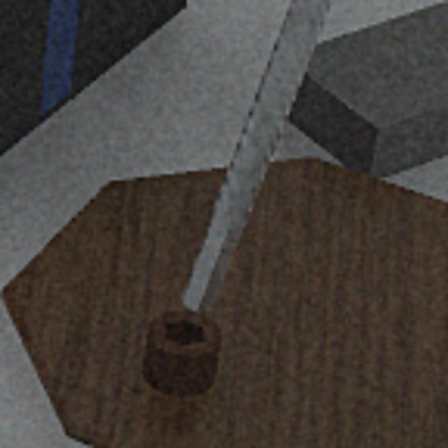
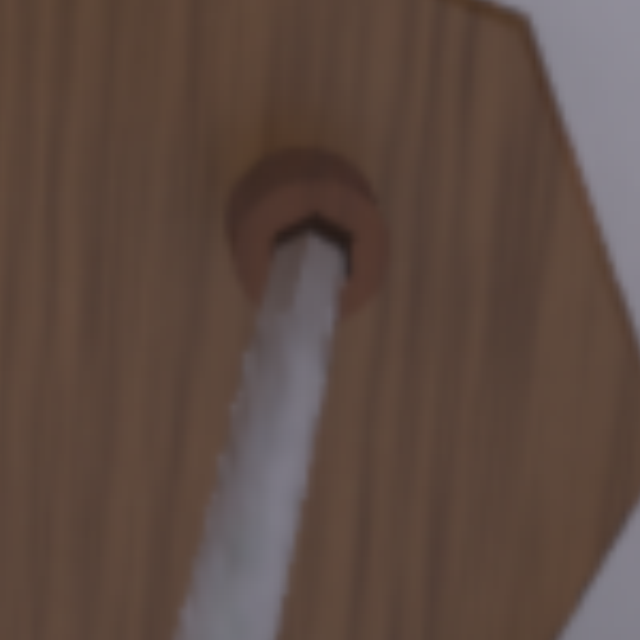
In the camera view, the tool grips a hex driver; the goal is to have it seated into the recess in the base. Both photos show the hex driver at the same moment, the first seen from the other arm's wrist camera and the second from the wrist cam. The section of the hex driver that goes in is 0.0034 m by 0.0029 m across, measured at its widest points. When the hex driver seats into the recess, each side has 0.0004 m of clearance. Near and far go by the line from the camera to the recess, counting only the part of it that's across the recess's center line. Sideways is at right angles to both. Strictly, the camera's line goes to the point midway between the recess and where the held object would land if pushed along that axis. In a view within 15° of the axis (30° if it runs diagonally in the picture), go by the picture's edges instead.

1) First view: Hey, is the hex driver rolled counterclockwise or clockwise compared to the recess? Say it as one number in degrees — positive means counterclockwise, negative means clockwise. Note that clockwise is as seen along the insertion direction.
2

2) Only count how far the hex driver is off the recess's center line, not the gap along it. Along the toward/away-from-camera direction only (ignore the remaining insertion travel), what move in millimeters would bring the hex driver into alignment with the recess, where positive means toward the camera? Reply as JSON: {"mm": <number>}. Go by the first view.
{"mm": -0.9}

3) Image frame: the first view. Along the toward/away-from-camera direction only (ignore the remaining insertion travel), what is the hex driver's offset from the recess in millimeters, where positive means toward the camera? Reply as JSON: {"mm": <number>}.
{"mm": 0.9}

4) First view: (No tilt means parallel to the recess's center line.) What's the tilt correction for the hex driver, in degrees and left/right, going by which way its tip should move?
11° right

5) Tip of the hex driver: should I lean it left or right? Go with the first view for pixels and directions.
Right.

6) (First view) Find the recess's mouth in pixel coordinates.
(184, 332)

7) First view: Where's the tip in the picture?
(196, 303)

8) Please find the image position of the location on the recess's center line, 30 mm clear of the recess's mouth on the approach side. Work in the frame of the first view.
(222, 64)

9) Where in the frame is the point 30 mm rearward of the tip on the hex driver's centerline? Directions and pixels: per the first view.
(298, 36)

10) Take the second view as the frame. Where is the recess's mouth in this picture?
(312, 254)

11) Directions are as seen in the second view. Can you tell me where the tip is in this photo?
(308, 266)

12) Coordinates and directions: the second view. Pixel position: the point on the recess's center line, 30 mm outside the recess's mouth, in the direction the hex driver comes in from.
(400, 520)

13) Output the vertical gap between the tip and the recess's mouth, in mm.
4.3 mm

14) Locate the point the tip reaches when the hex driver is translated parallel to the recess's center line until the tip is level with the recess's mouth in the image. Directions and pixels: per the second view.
(298, 234)

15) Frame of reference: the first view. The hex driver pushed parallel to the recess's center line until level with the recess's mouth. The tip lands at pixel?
(191, 339)
